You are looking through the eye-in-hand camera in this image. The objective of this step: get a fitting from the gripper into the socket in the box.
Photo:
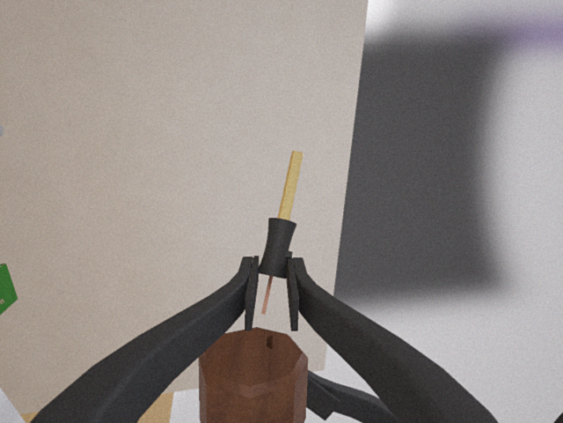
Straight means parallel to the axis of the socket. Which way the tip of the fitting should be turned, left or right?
It should be turned to the right.

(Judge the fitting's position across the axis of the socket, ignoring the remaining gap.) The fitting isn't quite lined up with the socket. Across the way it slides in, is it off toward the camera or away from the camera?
away

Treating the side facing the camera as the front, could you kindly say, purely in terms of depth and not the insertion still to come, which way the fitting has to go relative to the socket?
Toward the front

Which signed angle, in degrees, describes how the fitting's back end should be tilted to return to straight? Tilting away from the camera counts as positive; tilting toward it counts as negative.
-21°

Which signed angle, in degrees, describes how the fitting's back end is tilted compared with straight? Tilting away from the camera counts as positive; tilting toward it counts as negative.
+21°

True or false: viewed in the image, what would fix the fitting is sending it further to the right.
True

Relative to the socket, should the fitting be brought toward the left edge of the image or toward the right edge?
It should be brought toward the right edge.
